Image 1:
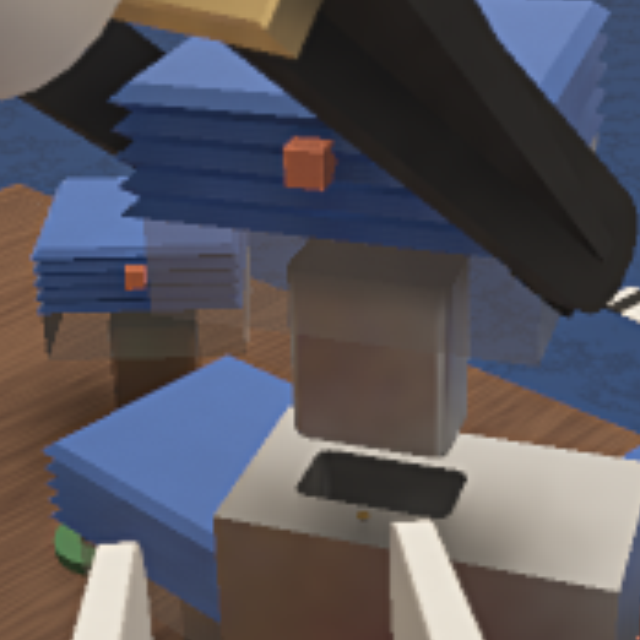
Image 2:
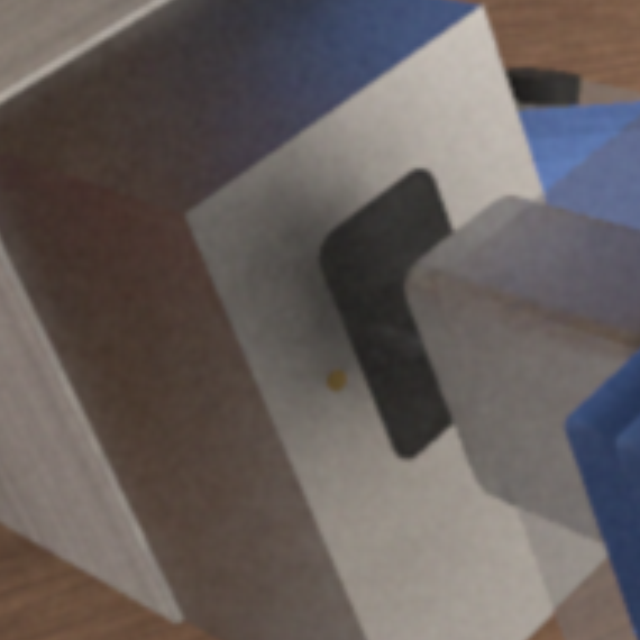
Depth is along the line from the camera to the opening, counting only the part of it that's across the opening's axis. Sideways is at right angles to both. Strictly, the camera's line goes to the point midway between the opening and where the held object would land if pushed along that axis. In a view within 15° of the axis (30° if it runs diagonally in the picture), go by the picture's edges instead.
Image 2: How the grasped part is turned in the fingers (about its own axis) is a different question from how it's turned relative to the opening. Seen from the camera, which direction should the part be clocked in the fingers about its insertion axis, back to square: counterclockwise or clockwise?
clockwise
